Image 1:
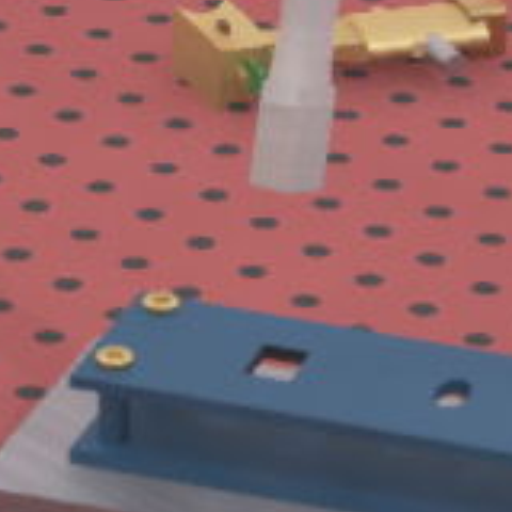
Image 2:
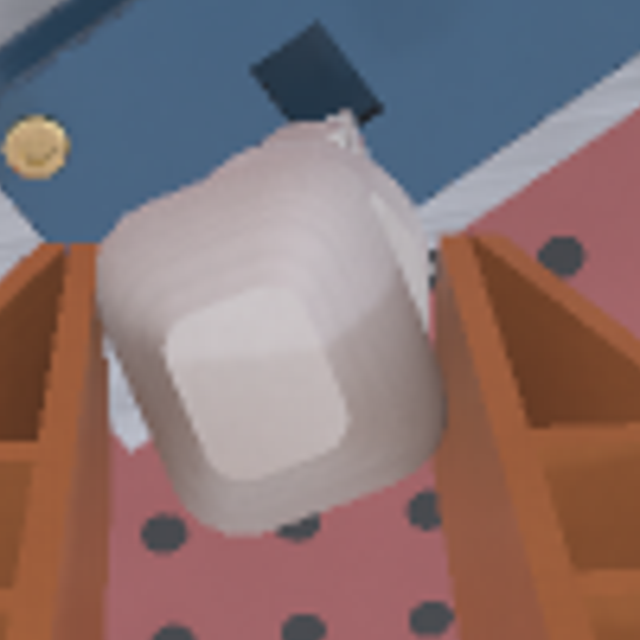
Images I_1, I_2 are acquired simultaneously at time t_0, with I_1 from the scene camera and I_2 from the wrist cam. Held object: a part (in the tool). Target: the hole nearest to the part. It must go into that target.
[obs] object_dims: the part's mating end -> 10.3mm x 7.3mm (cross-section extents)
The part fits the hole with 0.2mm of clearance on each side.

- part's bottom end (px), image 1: (285, 187)
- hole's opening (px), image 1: (276, 362)
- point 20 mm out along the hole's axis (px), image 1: (279, 250)
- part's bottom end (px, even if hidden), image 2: (331, 187)
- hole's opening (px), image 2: (317, 89)
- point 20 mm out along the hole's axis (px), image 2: (343, 170)
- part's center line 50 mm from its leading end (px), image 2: (286, 304)
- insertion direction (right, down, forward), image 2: [-0.06, -0.34, 0.94]
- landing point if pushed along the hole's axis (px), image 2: (293, 65)
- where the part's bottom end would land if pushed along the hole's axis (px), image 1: (281, 353)

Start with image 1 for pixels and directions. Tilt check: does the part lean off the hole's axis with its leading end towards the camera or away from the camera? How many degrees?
towards, 16°

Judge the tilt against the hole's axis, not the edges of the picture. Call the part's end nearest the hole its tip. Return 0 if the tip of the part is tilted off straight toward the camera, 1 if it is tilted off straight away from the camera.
0

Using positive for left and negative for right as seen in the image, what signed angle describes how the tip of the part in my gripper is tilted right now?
6°

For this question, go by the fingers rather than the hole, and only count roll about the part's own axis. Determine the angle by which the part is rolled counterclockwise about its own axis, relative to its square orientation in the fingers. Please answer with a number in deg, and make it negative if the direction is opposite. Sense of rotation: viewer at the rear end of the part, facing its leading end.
21

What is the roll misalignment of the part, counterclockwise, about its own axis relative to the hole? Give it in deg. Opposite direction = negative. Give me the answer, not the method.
-13

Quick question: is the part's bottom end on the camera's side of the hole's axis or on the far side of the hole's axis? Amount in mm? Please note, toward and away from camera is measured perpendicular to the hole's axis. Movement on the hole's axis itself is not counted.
far side, 3 mm

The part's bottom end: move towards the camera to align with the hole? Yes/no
yes

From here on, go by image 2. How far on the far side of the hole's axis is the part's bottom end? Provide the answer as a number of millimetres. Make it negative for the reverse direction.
-3

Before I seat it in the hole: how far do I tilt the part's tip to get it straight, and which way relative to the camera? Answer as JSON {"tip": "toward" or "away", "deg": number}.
{"tip": "toward", "deg": 17}

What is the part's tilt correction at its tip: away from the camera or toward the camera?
The tip needs 17° toward the camera.
